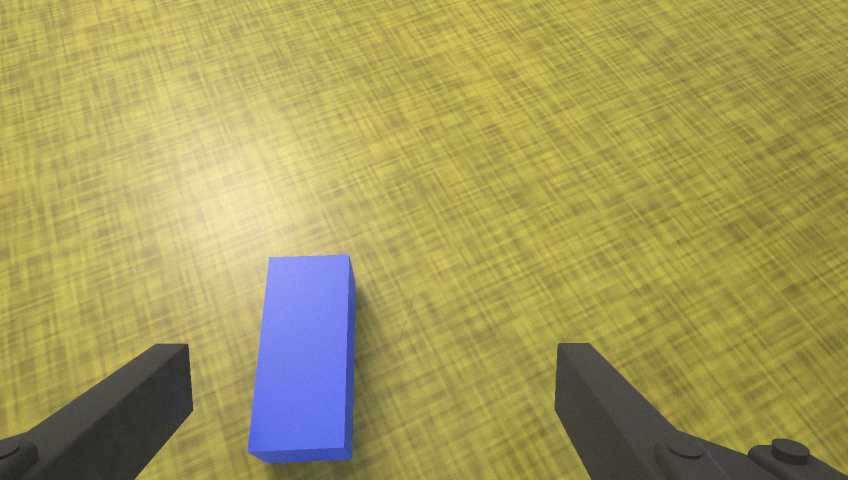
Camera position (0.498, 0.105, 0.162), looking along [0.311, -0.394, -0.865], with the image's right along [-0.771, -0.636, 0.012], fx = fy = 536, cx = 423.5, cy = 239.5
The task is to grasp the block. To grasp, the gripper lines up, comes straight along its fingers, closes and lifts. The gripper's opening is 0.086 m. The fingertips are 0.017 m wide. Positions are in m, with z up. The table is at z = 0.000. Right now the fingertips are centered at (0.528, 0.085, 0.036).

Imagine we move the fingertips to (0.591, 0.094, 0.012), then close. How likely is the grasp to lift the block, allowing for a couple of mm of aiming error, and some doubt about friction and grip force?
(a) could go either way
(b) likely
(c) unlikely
a

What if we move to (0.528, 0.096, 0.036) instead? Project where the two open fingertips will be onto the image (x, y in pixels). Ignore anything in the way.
(149, 416) and (528, 415)

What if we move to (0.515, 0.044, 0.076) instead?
(327, 200) and (772, 201)
